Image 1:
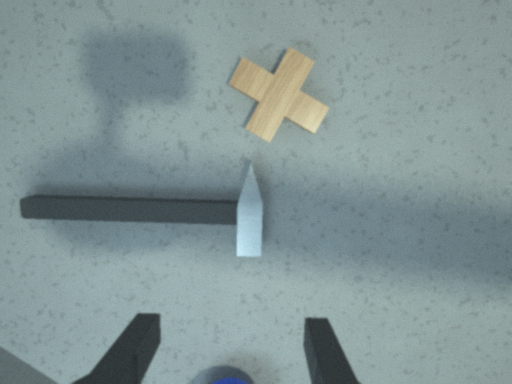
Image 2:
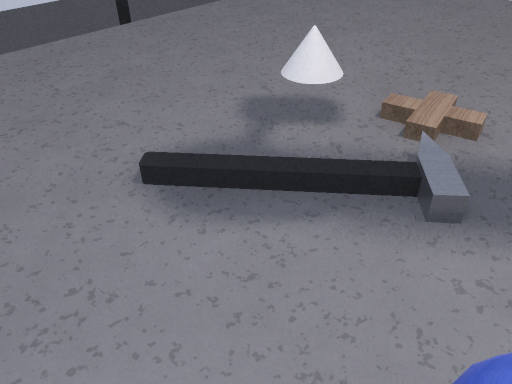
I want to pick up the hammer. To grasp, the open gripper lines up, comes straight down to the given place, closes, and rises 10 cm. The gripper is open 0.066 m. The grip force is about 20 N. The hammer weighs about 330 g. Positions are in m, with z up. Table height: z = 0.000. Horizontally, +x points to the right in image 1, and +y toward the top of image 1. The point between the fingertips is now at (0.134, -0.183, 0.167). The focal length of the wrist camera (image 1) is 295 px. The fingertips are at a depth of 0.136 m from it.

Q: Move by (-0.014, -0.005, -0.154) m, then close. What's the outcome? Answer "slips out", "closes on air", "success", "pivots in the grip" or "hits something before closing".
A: success

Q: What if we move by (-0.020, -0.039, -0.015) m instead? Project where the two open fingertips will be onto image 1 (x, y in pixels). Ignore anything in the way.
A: (135, 375) and (259, 379)

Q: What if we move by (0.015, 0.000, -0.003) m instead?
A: (195, 323) and (334, 327)
